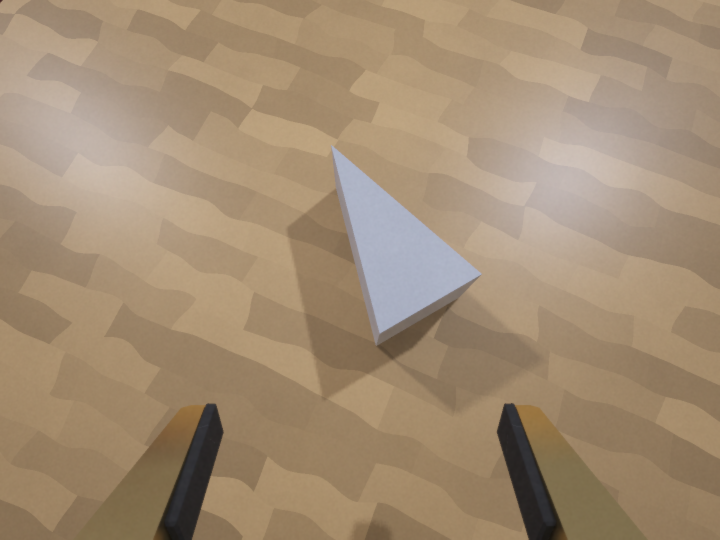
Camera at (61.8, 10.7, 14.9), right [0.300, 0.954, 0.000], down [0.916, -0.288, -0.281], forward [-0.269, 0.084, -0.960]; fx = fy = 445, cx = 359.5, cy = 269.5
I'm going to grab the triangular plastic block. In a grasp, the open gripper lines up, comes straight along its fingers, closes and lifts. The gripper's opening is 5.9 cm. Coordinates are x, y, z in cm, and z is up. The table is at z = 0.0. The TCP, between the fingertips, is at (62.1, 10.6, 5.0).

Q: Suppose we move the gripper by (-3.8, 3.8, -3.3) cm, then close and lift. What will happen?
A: It's held firmly, and lifts cleanly.
